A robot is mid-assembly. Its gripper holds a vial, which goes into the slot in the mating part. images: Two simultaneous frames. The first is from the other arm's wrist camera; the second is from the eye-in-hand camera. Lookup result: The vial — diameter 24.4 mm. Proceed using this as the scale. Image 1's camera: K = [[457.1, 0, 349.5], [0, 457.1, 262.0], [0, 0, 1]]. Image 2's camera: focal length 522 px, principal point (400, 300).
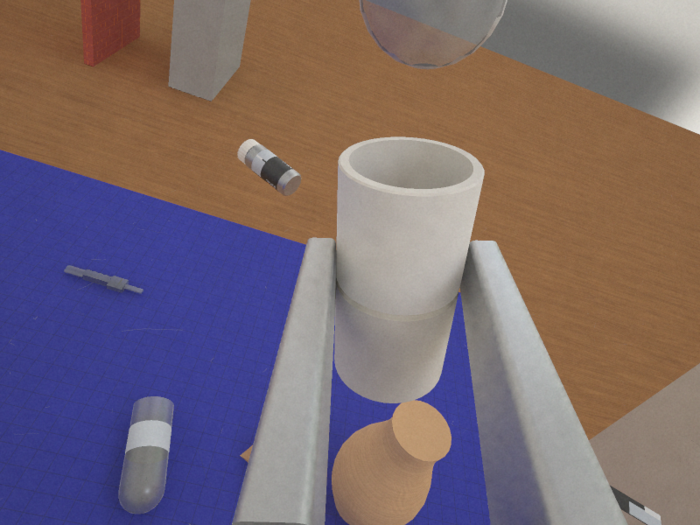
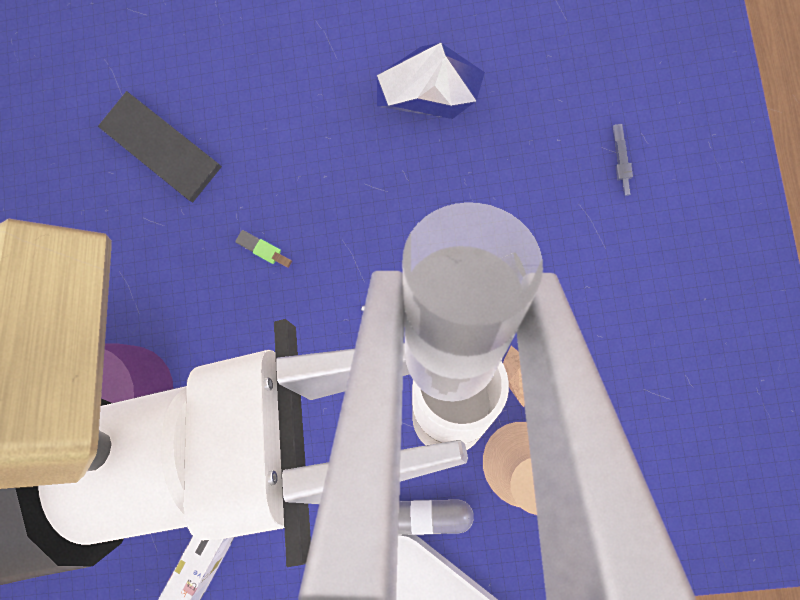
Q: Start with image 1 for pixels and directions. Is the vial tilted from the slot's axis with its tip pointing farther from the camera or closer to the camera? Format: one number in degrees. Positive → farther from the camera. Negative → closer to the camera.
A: 0

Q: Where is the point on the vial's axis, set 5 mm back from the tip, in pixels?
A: (428, 35)

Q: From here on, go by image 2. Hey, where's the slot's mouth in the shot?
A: (460, 382)

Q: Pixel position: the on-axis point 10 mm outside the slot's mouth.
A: (463, 374)

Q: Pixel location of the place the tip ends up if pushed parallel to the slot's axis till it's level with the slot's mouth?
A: (444, 384)

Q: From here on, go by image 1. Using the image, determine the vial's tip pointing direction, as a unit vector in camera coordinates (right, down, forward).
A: [-0.01, 0.82, 0.57]

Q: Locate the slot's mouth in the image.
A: (410, 161)

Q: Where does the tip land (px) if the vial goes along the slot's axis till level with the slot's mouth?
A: (412, 172)

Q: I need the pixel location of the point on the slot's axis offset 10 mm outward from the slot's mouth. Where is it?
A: (416, 114)

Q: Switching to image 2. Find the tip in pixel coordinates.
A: (448, 367)

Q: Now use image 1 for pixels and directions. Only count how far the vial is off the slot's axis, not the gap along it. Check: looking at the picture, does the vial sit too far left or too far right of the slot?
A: Too far right

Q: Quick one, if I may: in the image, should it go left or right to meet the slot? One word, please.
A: left

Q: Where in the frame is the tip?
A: (424, 66)

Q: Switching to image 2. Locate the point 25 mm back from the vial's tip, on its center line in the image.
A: (455, 337)

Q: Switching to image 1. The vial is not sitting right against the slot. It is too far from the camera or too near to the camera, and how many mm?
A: Too near to the camera, by 5.3 mm.

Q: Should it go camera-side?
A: No.

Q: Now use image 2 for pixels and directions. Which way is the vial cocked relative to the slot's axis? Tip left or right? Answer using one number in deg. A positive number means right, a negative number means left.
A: 0

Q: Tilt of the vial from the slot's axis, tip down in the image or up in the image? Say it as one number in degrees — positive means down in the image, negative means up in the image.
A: 1
